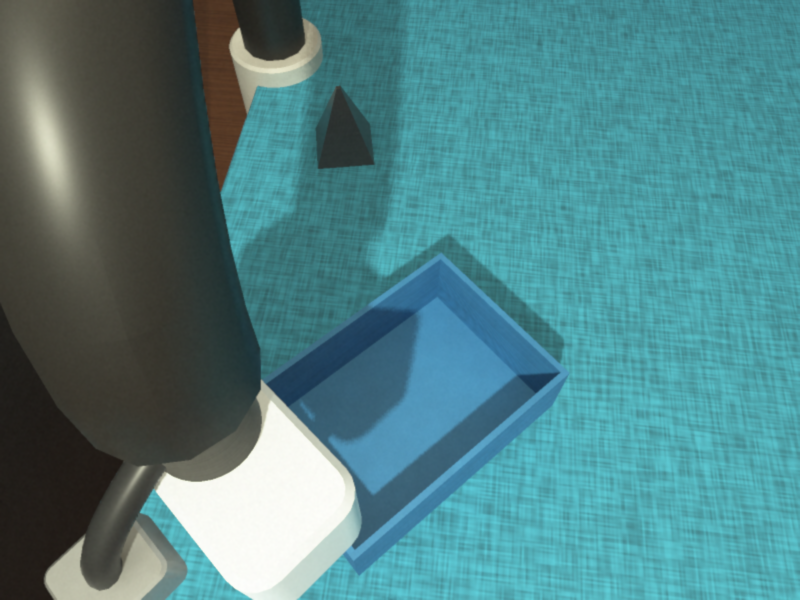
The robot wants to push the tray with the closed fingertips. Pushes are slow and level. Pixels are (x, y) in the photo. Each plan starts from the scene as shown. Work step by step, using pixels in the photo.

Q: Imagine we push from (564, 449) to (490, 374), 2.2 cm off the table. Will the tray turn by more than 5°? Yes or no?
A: Center of mass: (402, 407)
Looking along the push, its line passes 6.1 cm right of the center of mass.
Pushing on the right turns it counterclockwise.
Answer: Yes

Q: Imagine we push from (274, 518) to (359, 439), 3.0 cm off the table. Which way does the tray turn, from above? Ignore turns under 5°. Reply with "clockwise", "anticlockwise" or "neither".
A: Center of mass: (402, 407)
Looking along the push, its line passes 0.1 cm left of the center of mass.
That leaves almost no lever to turn it.
Answer: neither

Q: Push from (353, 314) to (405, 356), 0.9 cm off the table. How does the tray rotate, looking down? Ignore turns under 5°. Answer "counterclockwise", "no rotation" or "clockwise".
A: Center of mass: (402, 407)
Looking along the push, its line passes 3.4 cm left of the center of mass.
Pushing on the left turns it clockwise.
Answer: clockwise

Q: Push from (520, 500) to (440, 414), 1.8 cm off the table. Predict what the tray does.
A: Center of mass: (402, 407)
Looking along the push, its line passes 1.7 cm right of the center of mass.
Pushing on the right turns it counterclockwise.
Answer: It slides, and turns counterclockwise by about 10° (seen from above).

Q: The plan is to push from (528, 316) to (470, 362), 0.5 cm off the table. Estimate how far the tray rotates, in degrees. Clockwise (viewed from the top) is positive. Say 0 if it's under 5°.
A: Center of mass: (402, 407)
Looking along the push, its line passes 0.1 cm left of the center of mass.
That leaves almost no lever to turn it.
Answer: 0
